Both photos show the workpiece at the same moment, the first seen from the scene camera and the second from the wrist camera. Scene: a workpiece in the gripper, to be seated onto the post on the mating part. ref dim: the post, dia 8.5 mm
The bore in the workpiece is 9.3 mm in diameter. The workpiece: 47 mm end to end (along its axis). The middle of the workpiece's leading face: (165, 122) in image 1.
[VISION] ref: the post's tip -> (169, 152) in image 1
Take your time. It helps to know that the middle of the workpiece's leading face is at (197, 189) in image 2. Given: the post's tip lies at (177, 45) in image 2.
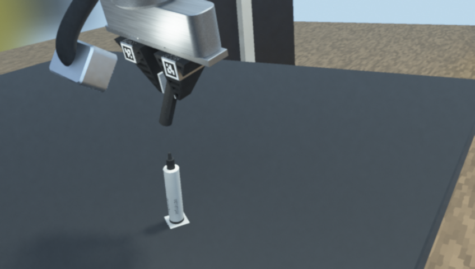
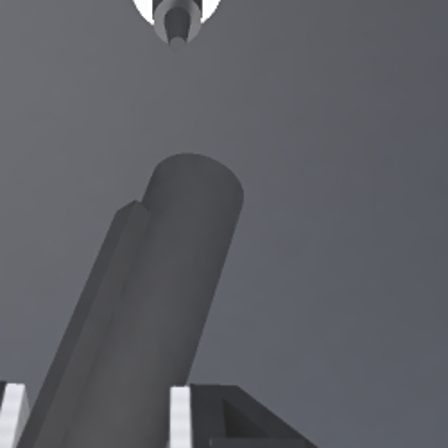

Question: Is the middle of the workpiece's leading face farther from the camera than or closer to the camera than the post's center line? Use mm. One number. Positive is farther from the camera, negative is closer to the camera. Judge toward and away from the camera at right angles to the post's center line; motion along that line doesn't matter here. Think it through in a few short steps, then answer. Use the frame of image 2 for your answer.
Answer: Image 2: leading end at (197, 189), post at (177, 45)
Image 1: leading end at (165, 122), post at (169, 152)
Let g be the gap along the axis, d the offset away from image 2's camera, and s the offset to the right in image 2
s ≈ 2.4 mm
In image 2 it looks 16.4 mm out along the axis: 0.49 g + 0.87 d - 0.02 s = 16.4
In image 1 it looks 28.1 mm out along the axis: 0.85 g + 0.33 d + 0.4 s = 28.1
Solving: g = 31.5 mm, d = 1.2 mm
Answer: 1.2
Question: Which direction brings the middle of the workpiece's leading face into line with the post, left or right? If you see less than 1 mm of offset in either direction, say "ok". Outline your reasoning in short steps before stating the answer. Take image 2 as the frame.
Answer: Leading end at (197, 189), post at (177, 45)
Gap along the axis ≈ 31.3 mm
Pushed straight on, it lands at (193, 52)
Its miss has a component of 16.0 px right
Scale that way ≈ 6.66 px/mm
Offset = 16.0 / 6.66 = 2.4 mm
Answer: left
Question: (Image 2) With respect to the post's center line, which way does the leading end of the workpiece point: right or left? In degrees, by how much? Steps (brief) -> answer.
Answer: Leading end at (197, 189)
30 mm back along its center line: (125, 390)
If it were straight, that would be at (203, 384)
The difference has a component of 79.6 px left
At about 9.56 px/mm, that's 79.6 / 9.56 = 8.3 mm
Its rear end leans asin(8.3 / 30) = 16° that way, so its leading end points right
Answer: 16 deg right
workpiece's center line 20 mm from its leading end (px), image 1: (169, 104)
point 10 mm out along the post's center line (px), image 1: (168, 143)
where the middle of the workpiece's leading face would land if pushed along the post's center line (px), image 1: (168, 151)
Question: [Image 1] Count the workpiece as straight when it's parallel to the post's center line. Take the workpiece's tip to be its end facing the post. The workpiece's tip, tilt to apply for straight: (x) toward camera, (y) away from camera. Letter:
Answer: x
